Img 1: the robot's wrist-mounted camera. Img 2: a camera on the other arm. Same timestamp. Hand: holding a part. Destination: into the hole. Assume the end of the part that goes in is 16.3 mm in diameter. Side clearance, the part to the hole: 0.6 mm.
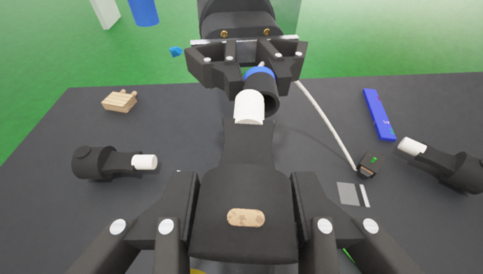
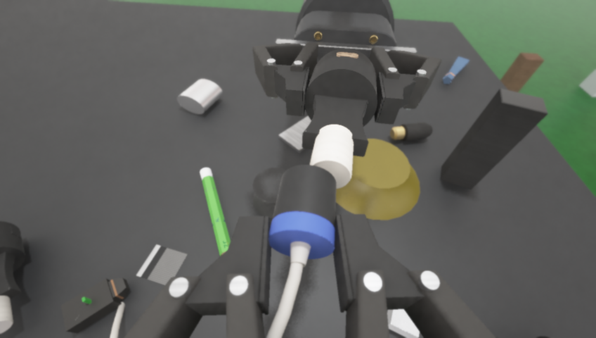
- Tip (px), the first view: [249, 100]
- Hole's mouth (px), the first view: [261, 105]
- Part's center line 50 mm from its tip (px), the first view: [246, 181]
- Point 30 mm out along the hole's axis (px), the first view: [266, 145]
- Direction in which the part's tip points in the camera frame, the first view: [0.05, -0.81, 0.59]
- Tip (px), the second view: [329, 175]
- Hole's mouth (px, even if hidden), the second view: [308, 183]
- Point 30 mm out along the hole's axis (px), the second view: [315, 132]
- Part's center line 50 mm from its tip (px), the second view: [339, 106]
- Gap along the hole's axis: 0.9 mm
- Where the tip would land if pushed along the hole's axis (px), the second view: [329, 177]
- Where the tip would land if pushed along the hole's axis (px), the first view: [249, 99]
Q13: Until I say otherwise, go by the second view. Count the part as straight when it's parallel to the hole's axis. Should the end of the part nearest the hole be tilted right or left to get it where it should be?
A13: right
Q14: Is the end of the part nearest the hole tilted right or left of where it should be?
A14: left
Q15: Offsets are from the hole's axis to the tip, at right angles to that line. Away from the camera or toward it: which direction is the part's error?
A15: Toward the camera.
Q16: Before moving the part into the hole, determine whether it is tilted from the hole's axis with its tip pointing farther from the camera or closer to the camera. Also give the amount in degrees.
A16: Closer, 4°
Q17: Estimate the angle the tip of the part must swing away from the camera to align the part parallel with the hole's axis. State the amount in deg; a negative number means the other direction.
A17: 4
